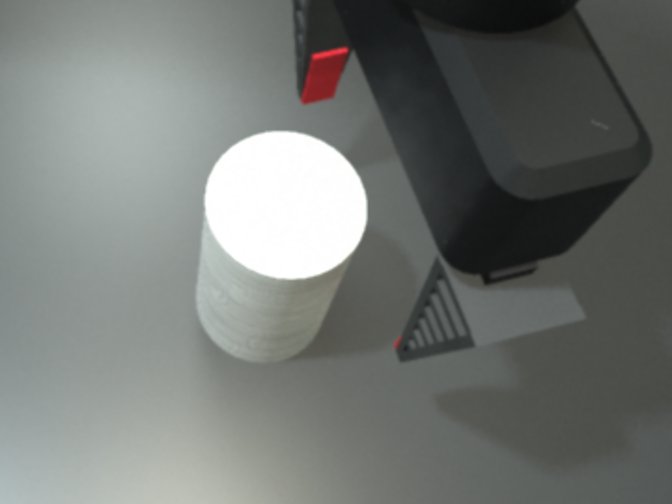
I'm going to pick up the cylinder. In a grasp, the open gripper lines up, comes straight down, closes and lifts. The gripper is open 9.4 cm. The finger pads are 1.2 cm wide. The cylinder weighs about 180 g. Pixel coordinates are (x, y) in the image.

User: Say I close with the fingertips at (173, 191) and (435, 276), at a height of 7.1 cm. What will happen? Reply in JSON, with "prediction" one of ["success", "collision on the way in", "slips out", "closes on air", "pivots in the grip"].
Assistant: {"prediction": "success"}
